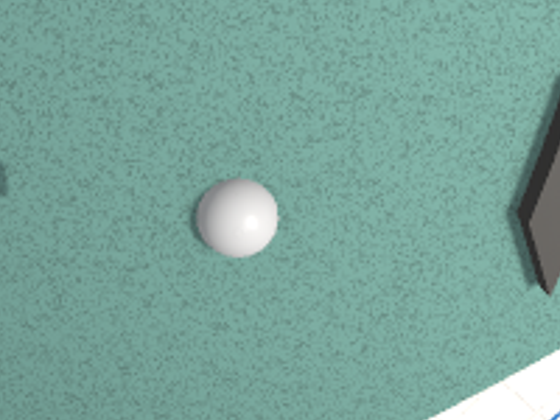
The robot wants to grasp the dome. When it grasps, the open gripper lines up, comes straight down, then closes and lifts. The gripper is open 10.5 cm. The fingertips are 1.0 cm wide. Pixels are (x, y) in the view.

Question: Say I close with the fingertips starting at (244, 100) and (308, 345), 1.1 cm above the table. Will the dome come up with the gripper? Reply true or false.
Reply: false
